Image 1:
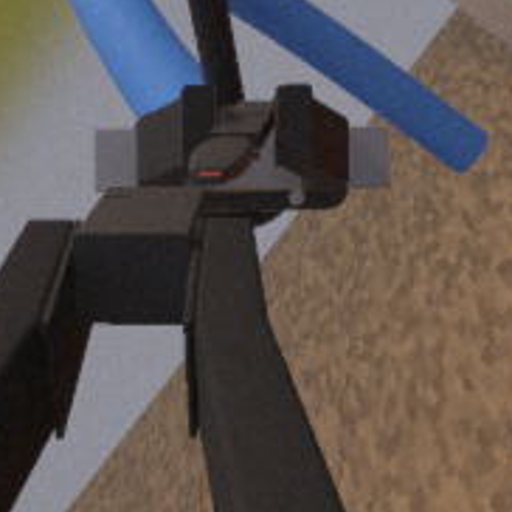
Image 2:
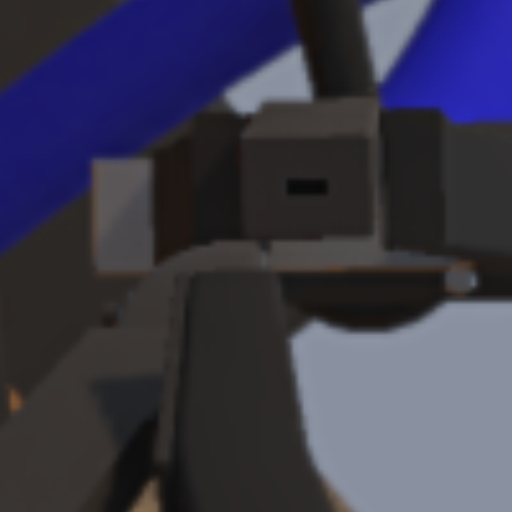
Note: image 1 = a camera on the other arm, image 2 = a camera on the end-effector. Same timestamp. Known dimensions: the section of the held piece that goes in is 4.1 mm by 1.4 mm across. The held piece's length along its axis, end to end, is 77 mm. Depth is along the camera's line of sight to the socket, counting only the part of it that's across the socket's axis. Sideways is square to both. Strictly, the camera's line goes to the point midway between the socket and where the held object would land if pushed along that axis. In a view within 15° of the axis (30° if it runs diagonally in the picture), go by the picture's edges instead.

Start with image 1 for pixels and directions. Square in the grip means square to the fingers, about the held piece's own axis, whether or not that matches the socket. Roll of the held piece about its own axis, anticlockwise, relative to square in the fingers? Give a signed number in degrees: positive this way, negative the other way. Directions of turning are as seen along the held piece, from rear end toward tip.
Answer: 0
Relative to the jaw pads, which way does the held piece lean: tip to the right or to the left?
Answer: left
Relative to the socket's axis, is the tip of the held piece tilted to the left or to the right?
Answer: left
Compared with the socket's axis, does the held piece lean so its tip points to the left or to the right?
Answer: left
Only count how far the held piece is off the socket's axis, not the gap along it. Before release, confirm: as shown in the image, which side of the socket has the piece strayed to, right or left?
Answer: Right
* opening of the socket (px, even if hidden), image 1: [157, 226]
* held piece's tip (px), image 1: [204, 181]
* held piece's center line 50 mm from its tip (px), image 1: [243, 130]
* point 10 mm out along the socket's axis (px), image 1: [165, 208]
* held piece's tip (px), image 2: [237, 247]
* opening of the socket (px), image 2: [306, 187]
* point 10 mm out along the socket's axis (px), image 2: [299, 206]
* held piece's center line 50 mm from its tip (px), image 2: [103, 421]
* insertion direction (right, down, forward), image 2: [0.05, -0.24, 0.97]
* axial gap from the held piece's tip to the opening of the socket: 28.0 mm
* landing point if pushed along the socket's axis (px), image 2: [265, 188]
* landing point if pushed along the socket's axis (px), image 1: [188, 226]
